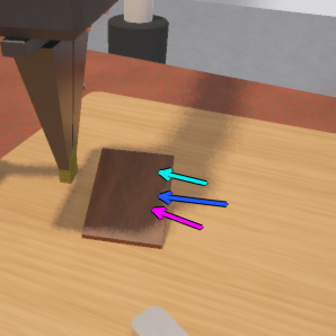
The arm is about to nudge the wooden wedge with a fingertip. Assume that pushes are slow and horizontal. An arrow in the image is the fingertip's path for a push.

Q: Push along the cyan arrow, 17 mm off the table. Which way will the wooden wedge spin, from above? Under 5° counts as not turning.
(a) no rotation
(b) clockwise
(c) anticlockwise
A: c
